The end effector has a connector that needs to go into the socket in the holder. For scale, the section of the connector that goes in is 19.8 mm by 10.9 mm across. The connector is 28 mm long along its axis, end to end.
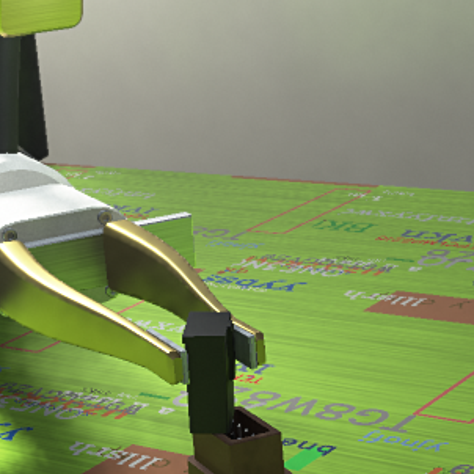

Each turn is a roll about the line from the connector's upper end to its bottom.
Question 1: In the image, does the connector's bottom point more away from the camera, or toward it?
away

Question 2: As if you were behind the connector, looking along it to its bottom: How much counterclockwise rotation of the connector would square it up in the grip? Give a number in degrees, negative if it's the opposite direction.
30.4
